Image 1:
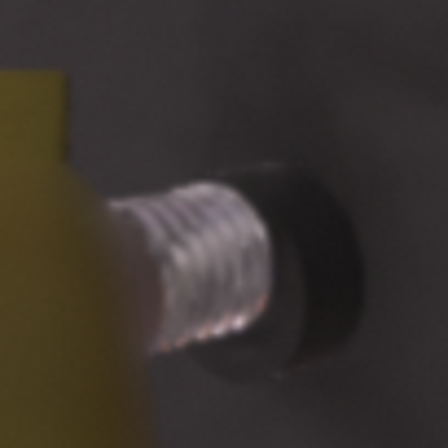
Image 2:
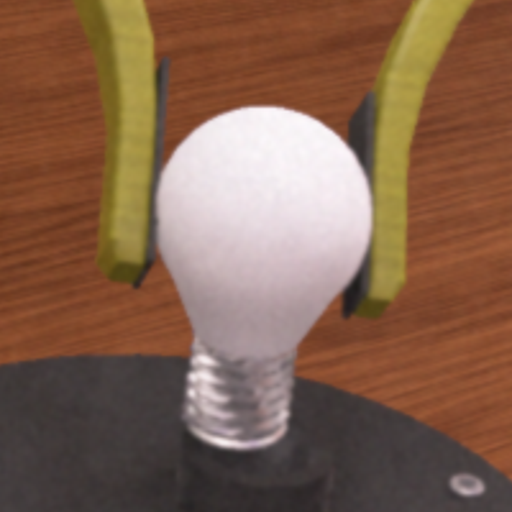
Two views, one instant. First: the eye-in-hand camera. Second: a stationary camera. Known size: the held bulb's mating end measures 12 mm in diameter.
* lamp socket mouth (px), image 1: (225, 279)
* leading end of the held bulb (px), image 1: (223, 255)
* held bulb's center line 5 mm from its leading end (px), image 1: (177, 266)
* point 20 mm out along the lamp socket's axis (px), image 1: (31, 329)
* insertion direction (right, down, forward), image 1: [0.78, -0.09, 0.62]
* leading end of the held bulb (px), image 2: (233, 424)
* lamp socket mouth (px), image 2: (259, 444)
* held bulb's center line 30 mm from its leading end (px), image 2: (267, 185)
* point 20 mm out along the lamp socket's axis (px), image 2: (281, 288)
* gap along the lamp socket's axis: 1.9 mm
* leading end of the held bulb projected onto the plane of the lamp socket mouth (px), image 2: (231, 438)
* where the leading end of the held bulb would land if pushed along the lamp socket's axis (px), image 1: (239, 251)
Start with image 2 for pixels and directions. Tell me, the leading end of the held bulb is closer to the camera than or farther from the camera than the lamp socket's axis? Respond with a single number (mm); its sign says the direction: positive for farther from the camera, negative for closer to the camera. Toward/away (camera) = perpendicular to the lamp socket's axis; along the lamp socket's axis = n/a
0.5
